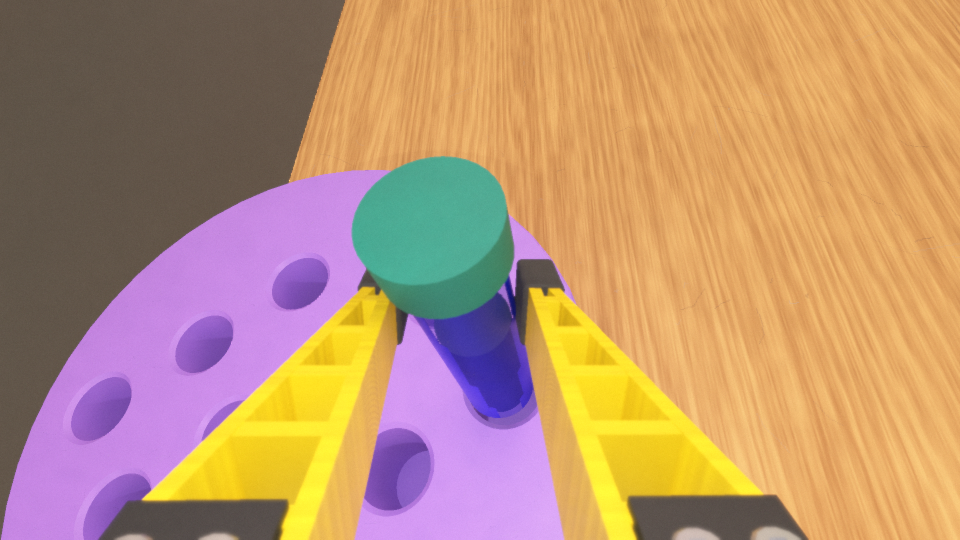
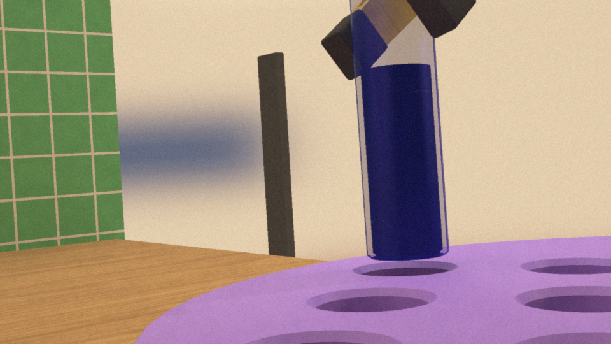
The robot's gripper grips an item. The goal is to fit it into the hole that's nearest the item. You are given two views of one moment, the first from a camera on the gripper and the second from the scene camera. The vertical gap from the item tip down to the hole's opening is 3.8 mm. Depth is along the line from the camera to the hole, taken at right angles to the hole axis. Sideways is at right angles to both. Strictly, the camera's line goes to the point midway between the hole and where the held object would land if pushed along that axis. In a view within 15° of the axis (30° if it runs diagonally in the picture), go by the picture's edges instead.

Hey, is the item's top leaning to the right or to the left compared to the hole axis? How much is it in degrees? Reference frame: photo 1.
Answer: right, 1 degree
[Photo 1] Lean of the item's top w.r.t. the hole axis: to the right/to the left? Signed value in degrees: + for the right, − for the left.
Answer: 1
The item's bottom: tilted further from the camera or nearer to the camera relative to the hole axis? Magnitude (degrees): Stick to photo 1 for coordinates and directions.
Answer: further, 1 degree
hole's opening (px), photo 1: (503, 385)
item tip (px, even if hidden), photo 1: (499, 384)
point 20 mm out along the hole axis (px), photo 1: (495, 368)
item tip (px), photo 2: (407, 256)
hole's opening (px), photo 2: (404, 268)
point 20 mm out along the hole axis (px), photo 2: (401, 205)
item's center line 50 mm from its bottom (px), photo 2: (397, 98)
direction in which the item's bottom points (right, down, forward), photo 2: [0.07, 1.00, 0.00]
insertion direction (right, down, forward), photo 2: [0.06, 1.00, 0.02]
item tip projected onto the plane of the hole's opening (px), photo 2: (408, 268)
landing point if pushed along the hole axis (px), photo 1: (501, 387)
